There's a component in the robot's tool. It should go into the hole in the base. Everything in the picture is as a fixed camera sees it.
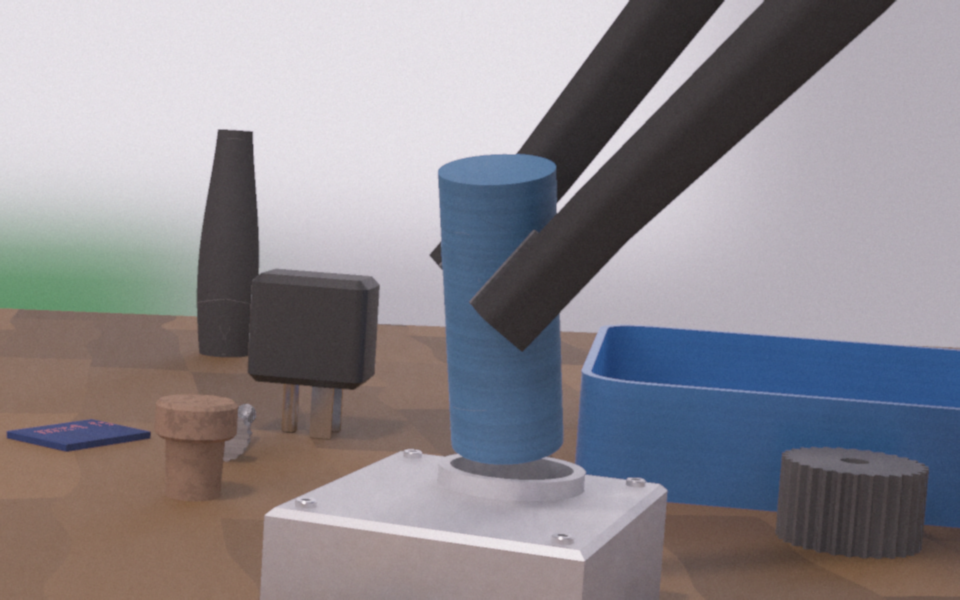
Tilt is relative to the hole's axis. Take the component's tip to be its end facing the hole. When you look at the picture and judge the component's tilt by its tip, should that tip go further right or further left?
The tip should go further left.

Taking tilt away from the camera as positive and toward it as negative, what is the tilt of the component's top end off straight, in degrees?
-14°

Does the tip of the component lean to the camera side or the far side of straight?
It leans to the far side, by 14°.

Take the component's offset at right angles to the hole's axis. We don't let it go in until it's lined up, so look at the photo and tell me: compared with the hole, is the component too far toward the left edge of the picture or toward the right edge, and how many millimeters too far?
Toward the left edge, 1.2 mm

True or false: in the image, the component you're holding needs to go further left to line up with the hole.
False

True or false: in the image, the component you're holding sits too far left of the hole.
True
